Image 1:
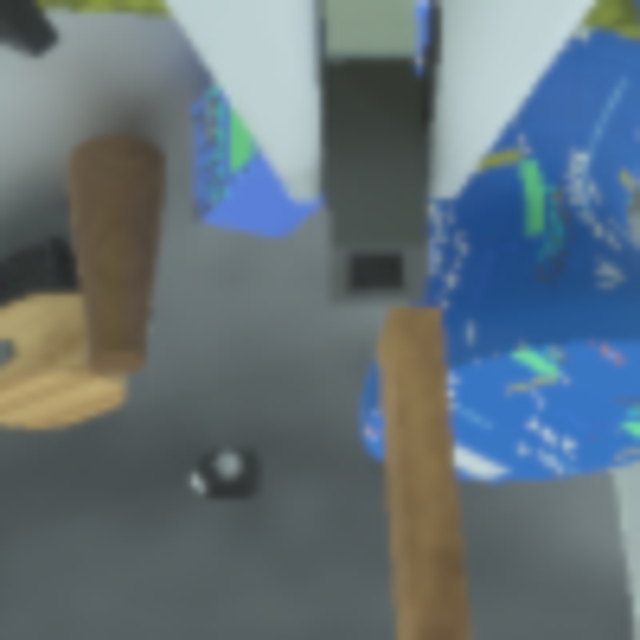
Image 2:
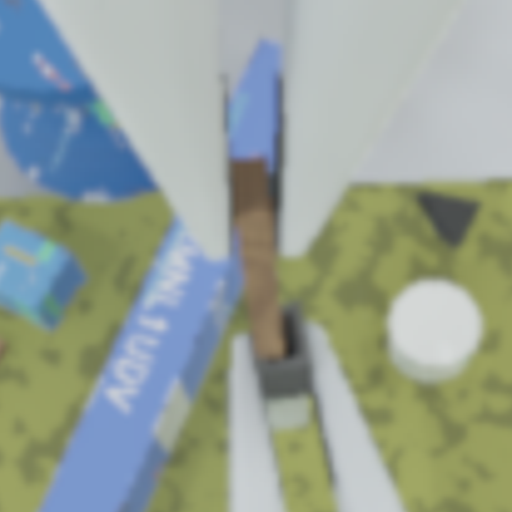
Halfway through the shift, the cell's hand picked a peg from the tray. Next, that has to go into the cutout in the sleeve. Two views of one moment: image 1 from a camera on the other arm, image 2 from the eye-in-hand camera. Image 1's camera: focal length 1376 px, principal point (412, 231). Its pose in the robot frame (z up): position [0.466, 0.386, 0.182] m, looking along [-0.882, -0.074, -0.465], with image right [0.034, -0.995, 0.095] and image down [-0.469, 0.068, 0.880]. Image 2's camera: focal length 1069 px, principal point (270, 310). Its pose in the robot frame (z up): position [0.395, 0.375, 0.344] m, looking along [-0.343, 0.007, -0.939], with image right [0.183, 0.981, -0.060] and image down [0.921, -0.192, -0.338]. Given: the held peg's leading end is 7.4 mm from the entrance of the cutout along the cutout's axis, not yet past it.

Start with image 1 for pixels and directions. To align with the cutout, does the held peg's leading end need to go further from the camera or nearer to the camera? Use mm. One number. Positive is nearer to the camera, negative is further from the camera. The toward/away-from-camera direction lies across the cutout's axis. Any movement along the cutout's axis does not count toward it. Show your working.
Image 1: tip at (408, 324), cutout at (378, 276)
Image 2: tip at (268, 335), cutout at (281, 335)
Let g be the gap along the axis, d the offset away from image 1's camera, and s the offset to the right in image 1
s ≈ 3.3 mm
In image 1 it looks 5.8 mm out along the axis: 0.9 g + 0.44 d = 5.8
In image 2 it looks 0.0 mm out along the axis: 0.32 g + 0.92 d - 0.21 s = 0.0
Solving: g = 7.3 mm, d = -1.8 mm
=> -1.8
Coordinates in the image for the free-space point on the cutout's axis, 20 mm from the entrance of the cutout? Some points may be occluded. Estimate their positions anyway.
(384, 431)
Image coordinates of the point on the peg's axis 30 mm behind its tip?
(428, 575)
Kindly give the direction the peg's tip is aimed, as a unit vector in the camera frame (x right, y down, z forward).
[-0.07, -0.87, 0.49]
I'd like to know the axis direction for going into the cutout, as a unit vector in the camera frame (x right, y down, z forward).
[-0.04, -0.88, 0.47]
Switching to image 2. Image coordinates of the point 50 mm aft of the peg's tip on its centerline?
(258, 253)
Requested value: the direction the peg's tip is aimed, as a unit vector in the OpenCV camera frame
[0.03, 0.32, 0.95]
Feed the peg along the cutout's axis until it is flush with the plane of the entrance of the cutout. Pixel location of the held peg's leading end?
(268, 345)
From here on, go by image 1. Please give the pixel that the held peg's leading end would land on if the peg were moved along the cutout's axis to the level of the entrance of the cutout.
(406, 268)
